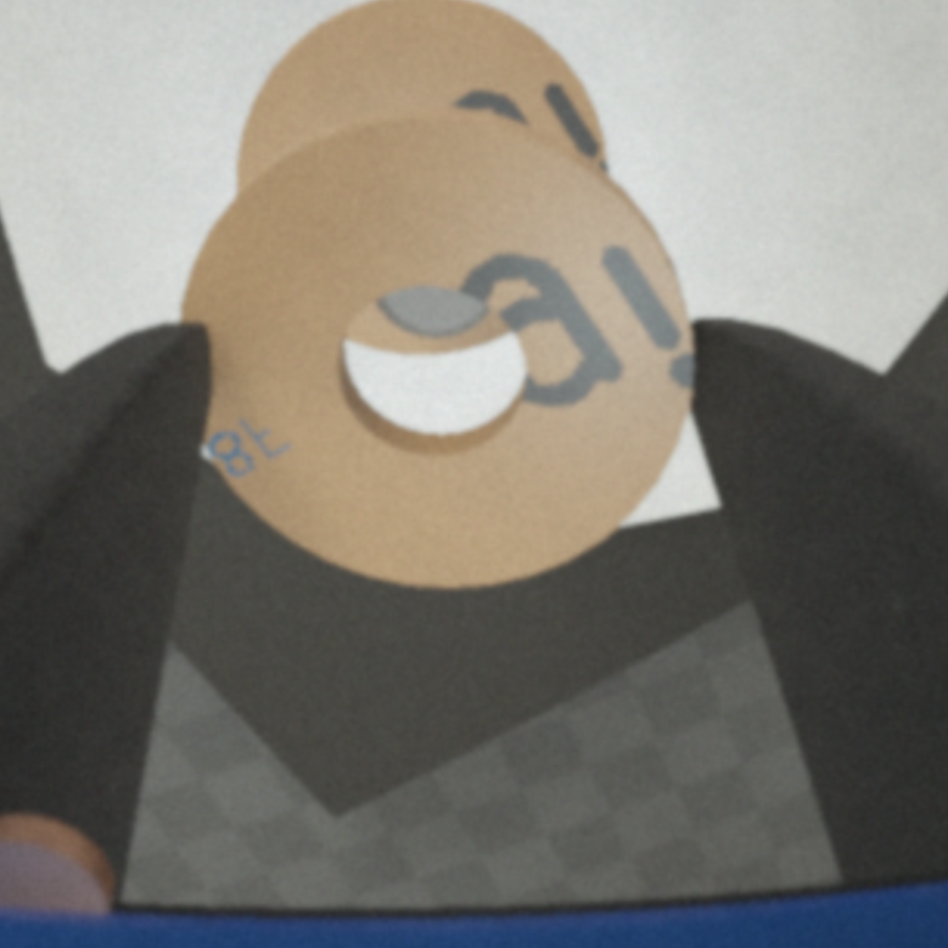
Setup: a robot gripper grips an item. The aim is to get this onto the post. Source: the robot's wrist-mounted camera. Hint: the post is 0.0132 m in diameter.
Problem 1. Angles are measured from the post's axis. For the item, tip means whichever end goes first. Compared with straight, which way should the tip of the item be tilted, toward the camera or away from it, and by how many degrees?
Away from the camera, 3°
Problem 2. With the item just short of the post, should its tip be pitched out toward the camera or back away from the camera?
Back away from the camera
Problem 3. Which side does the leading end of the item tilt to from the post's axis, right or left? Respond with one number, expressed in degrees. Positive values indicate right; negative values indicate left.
9
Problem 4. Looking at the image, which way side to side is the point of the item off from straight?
Right
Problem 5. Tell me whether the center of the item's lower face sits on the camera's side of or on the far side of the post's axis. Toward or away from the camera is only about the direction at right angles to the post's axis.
Far side
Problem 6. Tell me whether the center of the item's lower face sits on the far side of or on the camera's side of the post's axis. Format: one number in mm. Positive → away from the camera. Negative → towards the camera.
5.4
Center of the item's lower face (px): (435, 352)
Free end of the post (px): (437, 277)
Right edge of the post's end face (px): (493, 270)
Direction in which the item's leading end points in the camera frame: [0.16, -0.47, 0.87]
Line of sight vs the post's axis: 18°
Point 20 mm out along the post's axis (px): (447, 354)
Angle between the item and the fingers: 9°
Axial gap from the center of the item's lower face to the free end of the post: 5.4 mm
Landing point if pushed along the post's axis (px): (433, 332)
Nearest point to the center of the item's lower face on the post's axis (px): (439, 296)
